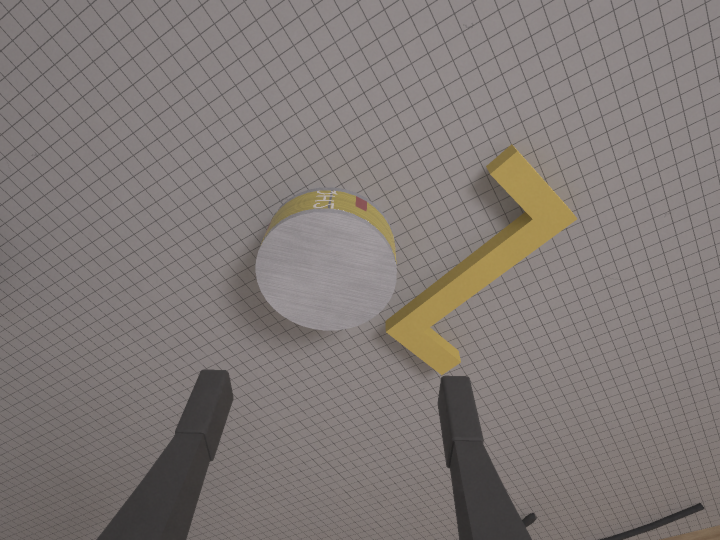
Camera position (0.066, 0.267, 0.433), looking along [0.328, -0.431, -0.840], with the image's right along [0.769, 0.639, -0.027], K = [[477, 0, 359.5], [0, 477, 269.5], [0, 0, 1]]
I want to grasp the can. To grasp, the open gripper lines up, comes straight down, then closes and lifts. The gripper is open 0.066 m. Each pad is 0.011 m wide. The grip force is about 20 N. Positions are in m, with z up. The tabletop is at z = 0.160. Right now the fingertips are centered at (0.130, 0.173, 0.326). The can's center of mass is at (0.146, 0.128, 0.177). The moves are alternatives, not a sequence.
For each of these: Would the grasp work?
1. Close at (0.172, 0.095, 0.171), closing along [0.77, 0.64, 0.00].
No.
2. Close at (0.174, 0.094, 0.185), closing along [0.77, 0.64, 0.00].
No.
